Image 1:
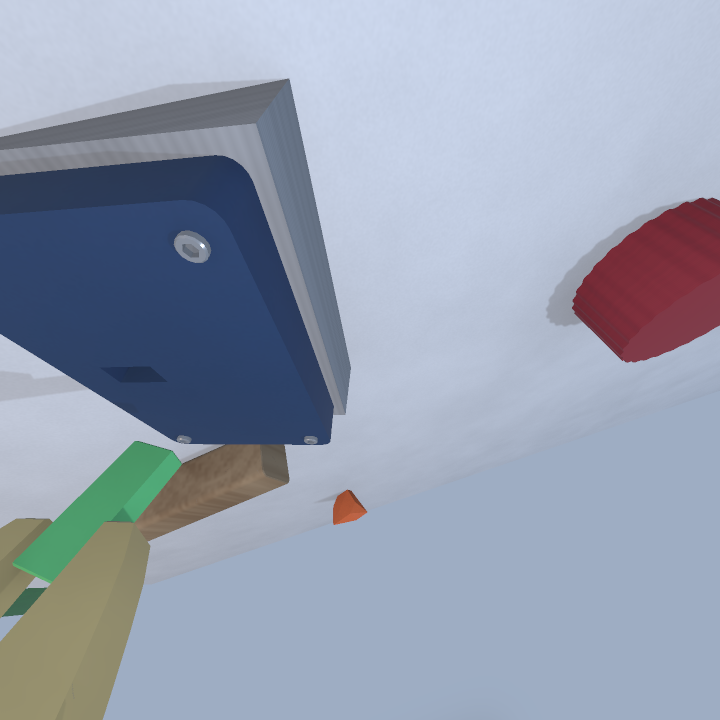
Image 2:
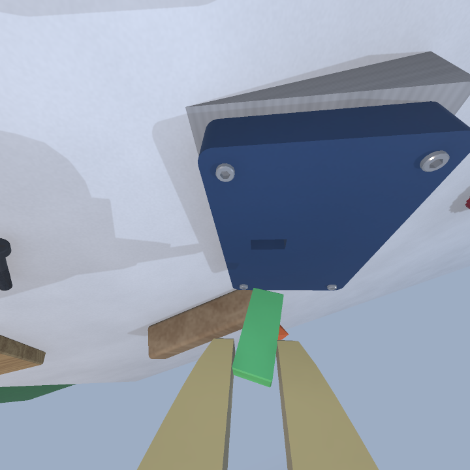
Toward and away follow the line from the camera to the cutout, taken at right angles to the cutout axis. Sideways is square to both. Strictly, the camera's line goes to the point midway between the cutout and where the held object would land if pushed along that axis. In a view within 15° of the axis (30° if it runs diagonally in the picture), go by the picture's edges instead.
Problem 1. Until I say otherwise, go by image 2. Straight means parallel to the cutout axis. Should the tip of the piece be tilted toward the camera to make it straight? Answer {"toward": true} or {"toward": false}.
{"toward": true}

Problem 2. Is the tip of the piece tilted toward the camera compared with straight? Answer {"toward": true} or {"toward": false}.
{"toward": false}

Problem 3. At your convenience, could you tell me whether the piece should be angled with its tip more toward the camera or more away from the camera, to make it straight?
Toward

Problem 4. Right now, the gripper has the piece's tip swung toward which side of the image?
Right

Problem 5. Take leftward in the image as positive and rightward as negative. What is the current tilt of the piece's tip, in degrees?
-12°

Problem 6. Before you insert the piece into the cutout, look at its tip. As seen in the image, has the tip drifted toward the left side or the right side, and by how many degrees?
The right side, 12 degrees

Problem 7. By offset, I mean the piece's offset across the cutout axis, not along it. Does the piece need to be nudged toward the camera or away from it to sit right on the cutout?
Toward it

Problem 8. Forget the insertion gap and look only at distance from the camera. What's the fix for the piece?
Move it toward the camera.

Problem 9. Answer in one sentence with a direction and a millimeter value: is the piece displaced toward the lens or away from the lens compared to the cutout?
It is displaced 16 mm away from the lens.

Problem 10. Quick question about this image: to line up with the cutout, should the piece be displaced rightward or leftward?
It should be displaced rightward.

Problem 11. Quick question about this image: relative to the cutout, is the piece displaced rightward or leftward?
It's displaced leftward.

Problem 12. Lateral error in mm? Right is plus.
-1 mm
